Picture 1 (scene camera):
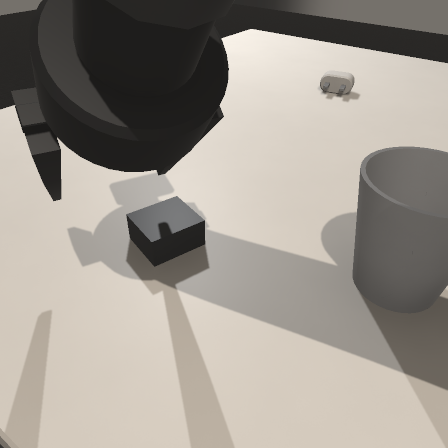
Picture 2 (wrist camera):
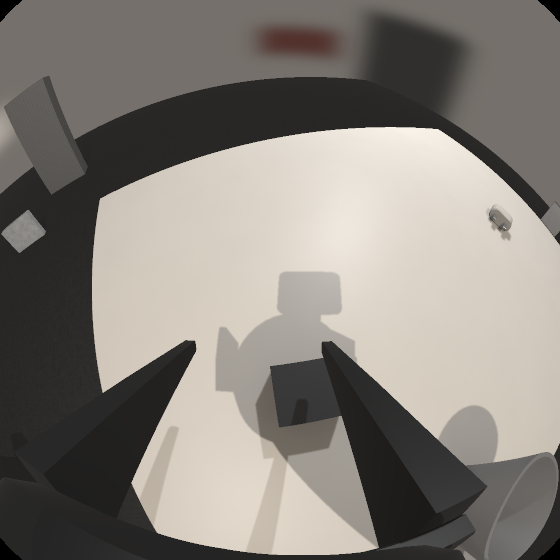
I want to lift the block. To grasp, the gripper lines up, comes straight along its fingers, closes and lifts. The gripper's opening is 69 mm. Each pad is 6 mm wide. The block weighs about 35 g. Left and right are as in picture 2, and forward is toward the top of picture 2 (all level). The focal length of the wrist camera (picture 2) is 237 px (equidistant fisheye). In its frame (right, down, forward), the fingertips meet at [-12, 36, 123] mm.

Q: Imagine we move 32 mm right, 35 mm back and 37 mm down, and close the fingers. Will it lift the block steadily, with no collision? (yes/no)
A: yes

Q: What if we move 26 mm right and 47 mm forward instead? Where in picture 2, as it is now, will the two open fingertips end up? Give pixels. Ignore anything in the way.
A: [247, 273] and [355, 272]

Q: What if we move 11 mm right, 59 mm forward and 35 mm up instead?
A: [215, 219] and [341, 219]

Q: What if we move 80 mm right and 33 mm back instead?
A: [346, 406] and [449, 386]

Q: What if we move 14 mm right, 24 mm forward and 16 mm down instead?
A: [229, 317] and [336, 316]
